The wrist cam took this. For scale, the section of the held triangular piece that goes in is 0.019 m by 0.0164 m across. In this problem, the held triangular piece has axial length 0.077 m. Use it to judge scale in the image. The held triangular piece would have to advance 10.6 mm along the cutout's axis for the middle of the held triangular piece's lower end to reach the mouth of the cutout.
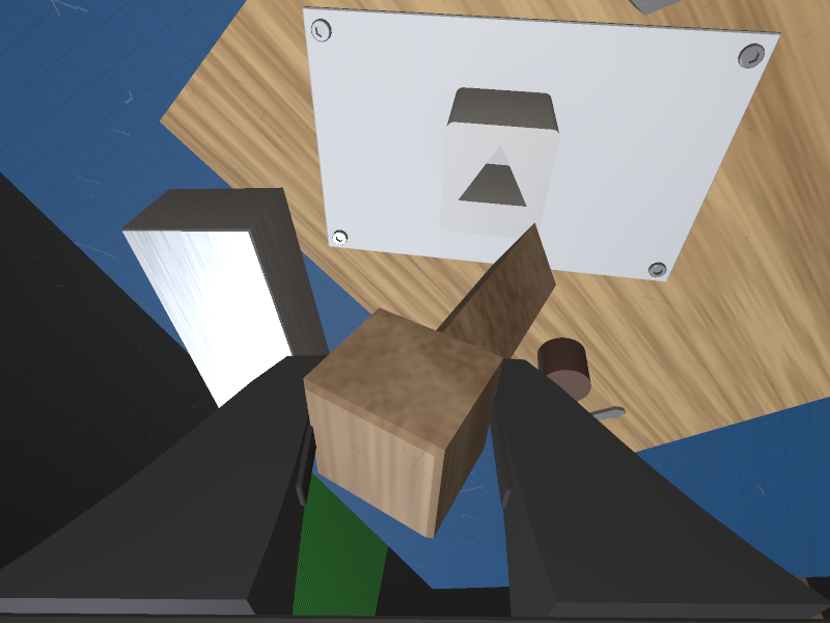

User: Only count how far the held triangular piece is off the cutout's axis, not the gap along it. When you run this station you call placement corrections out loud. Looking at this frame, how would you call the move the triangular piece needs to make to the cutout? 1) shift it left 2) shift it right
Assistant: 1

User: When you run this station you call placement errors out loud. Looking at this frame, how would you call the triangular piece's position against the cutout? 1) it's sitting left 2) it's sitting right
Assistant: 2

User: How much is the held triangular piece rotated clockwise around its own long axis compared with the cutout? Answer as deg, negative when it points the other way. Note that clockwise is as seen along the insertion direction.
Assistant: 0

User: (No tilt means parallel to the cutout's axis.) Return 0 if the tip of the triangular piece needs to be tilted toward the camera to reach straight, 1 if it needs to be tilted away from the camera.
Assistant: 0

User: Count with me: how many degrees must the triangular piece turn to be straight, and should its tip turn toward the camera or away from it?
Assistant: 6 degrees, toward the camera.

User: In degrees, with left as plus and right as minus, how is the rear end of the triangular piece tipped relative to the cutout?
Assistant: +21°

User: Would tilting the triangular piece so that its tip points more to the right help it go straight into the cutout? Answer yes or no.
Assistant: no

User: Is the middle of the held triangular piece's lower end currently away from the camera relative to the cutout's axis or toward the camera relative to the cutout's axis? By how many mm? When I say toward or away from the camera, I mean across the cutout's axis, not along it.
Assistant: 17 mm away

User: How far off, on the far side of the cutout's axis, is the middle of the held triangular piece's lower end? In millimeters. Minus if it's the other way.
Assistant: 17

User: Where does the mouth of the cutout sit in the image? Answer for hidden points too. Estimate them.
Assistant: (494, 185)

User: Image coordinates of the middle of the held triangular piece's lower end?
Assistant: (527, 258)

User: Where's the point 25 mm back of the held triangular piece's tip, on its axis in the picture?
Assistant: (491, 304)

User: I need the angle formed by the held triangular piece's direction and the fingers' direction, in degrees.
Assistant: 31

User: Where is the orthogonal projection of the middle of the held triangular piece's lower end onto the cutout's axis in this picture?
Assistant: (493, 203)

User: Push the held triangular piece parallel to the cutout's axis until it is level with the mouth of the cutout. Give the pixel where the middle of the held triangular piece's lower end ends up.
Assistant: (526, 238)

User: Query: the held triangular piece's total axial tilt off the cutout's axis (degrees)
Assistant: 22
